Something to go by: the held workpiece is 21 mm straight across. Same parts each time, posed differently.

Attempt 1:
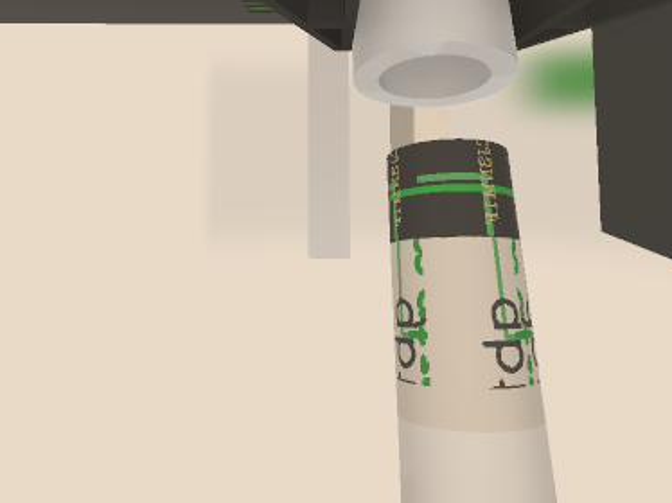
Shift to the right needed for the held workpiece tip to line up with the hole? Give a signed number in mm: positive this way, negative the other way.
-0.9
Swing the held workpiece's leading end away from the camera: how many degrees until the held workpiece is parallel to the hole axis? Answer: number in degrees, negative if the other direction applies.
0

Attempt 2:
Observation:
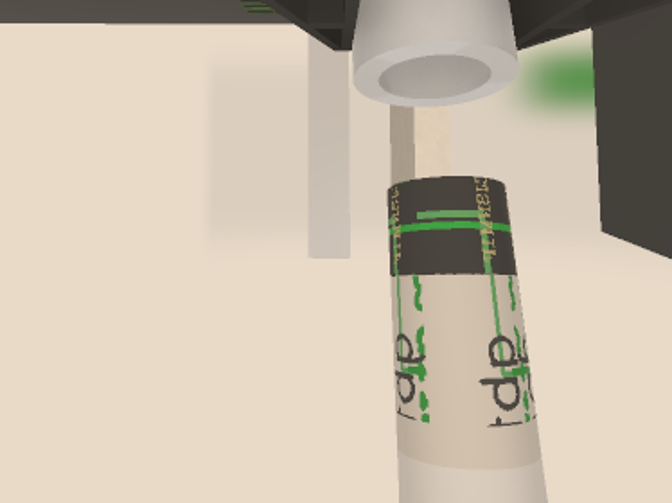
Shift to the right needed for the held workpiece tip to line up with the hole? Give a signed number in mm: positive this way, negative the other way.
-0.2
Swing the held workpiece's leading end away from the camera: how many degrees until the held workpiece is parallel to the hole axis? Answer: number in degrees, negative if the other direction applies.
0

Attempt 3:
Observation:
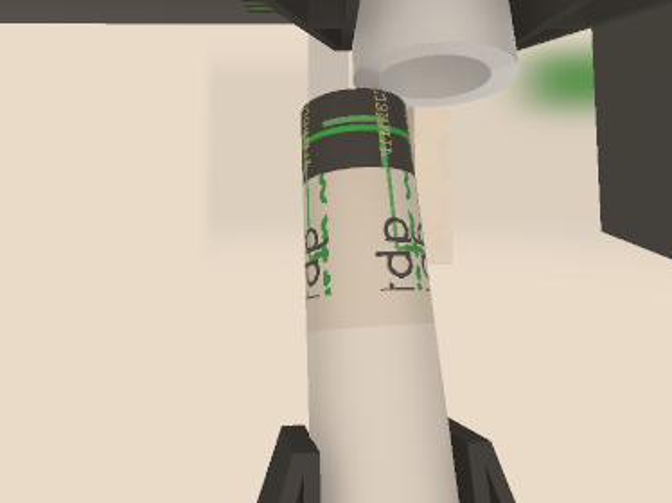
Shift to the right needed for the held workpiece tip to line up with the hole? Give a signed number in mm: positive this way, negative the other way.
16.3
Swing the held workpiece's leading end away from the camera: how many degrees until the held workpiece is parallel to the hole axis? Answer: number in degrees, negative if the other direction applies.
-4

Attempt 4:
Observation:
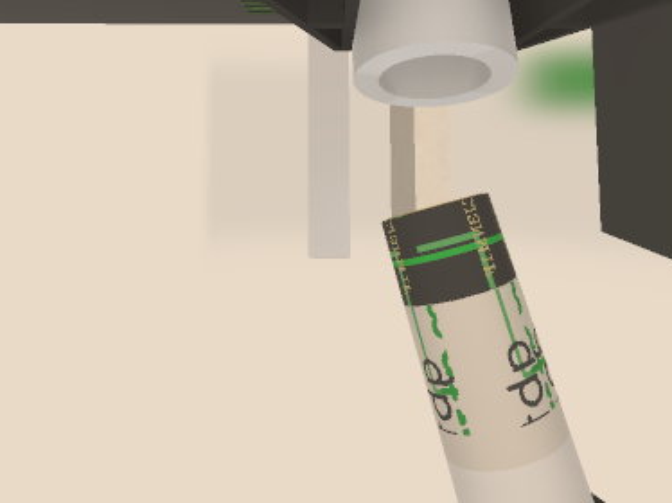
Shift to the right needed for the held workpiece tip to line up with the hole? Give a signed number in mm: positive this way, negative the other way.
2.0
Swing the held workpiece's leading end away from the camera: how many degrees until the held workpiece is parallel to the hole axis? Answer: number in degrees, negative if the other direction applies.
8

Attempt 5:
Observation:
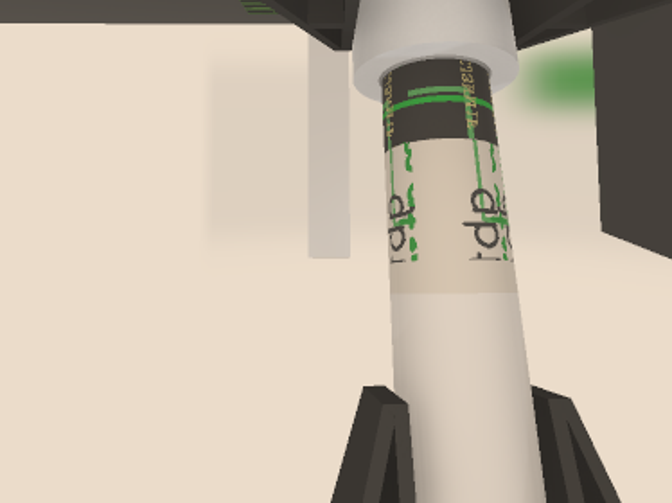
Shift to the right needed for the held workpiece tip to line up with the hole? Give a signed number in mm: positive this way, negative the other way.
0.0
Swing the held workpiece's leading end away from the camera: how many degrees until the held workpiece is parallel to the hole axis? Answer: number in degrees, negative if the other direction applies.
0

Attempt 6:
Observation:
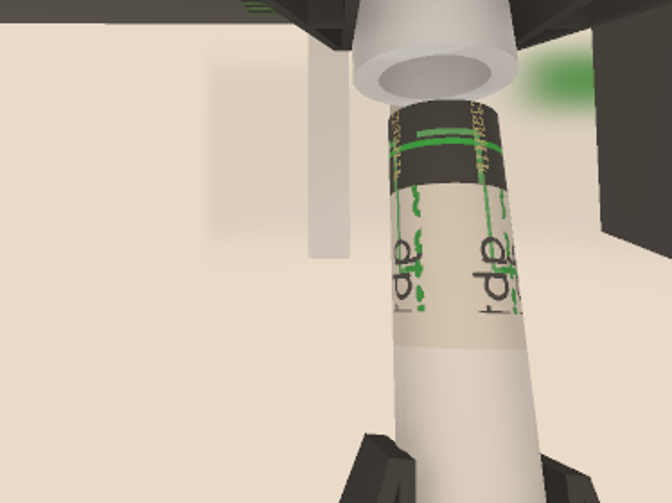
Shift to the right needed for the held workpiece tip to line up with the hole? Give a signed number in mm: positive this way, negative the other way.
-0.9
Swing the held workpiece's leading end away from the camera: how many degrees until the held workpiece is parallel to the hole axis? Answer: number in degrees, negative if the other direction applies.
-2

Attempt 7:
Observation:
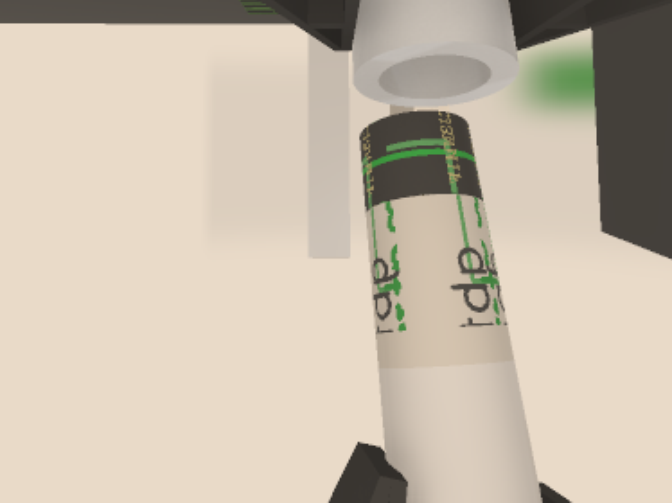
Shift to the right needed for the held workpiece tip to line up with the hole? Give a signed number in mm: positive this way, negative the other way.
4.8
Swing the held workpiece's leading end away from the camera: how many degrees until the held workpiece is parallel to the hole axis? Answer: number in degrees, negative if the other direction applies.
-5
